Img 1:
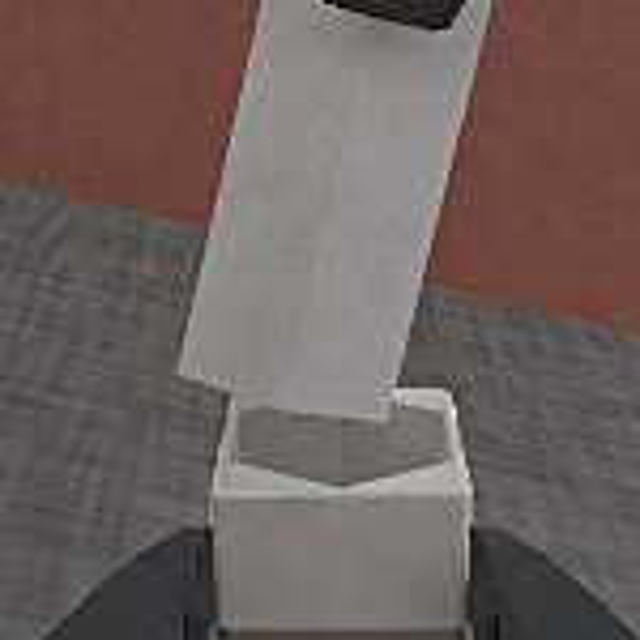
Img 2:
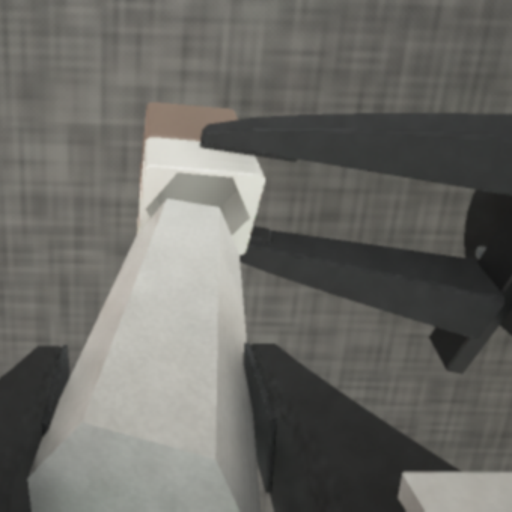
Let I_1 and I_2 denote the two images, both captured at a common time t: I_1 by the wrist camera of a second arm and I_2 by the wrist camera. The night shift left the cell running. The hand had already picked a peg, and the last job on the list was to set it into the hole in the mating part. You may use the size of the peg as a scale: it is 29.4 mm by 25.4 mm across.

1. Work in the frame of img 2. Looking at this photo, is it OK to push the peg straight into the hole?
Not yet. Tilt the peg's tail end 7.1° right and 16.0° away from the camera, pivoting on its tip. Move the peg 0.42 cm right and 0.64 cm toward the camera. Then slide it straight in.
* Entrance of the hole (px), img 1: [341, 435]
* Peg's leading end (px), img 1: [283, 387]
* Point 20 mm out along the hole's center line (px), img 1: [341, 279]
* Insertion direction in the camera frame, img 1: [0.00, 0.95, 0.32]
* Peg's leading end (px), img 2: [186, 244]
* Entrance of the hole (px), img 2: [197, 213]
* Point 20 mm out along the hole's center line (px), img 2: [205, 263]
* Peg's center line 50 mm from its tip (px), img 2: [161, 379]
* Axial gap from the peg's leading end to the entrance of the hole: 0.53 cm
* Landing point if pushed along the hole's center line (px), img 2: [185, 232]
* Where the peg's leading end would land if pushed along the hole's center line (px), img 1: [283, 427]
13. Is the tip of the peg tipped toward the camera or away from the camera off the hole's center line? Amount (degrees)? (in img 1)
Toward, 10.7°
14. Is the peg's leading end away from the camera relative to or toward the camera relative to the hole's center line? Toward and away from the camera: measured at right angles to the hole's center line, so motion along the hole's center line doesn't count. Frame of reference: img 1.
Away
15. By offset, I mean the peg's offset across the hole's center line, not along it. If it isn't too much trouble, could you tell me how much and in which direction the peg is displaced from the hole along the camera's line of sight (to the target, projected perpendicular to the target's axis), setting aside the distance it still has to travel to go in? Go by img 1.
2.7 mm away from the camera
